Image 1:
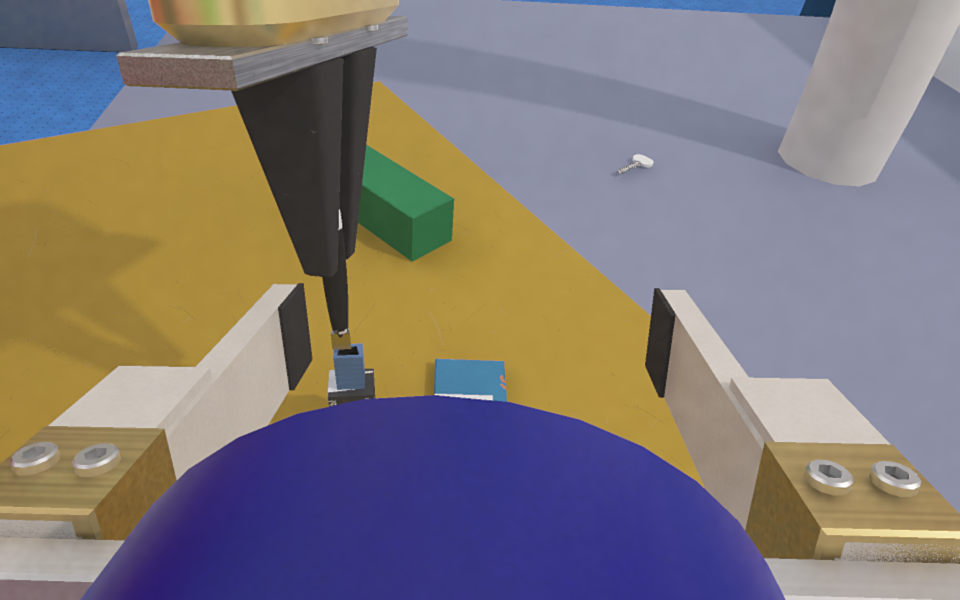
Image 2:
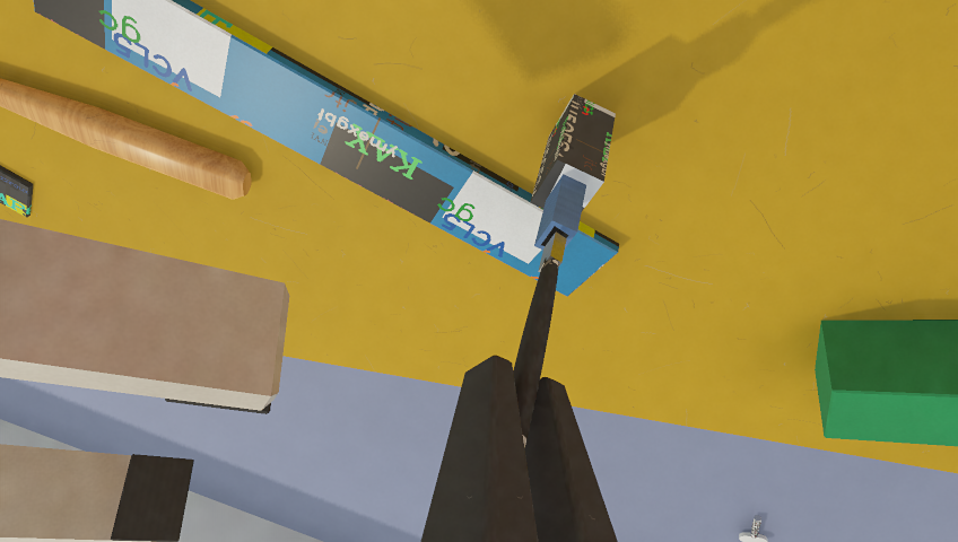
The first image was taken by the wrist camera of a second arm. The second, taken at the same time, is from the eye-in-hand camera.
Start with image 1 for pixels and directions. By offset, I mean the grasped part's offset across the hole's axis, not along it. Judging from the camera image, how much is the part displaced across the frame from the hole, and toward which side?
2 mm toward the left

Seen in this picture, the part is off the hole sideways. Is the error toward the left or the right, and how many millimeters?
Toward the left, 2 mm

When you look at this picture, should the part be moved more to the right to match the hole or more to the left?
right
